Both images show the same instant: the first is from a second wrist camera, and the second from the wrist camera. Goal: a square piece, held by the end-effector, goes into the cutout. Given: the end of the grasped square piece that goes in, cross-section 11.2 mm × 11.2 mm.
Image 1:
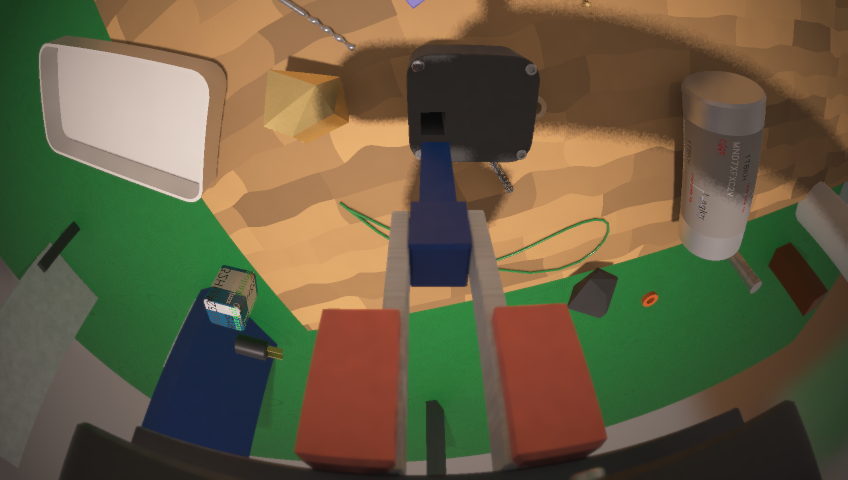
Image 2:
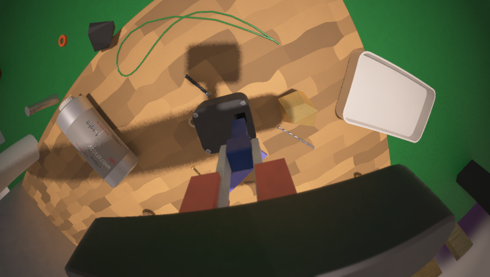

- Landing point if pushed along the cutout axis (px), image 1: (432, 130)
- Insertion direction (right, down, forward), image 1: [0.00, -0.64, 0.76]
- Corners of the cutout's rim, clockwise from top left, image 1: (420, 112), (445, 112), (445, 134), (420, 135)
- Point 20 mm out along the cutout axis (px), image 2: (240, 125)
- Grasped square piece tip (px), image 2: (239, 124)
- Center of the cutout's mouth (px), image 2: (240, 118)
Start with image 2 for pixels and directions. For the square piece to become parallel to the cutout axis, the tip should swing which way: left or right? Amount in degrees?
Right, 1 degree
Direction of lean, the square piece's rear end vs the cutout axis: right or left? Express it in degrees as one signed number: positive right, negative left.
1
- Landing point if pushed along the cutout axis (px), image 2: (240, 115)
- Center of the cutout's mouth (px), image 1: (433, 123)
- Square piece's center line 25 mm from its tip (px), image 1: (436, 186)
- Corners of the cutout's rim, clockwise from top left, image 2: (233, 114), (244, 112), (247, 122), (236, 124)
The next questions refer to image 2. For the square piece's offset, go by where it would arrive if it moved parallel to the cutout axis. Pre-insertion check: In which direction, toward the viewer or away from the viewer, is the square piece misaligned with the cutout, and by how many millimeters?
Toward the viewer, 3.3 mm
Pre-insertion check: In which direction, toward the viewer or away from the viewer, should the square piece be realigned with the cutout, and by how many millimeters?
Away from the viewer, 3.3 mm
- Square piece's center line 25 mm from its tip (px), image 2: (240, 135)
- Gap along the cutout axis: 2.76 cm
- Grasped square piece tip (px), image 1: (435, 154)
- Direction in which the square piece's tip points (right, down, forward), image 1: [0.02, -0.65, 0.76]
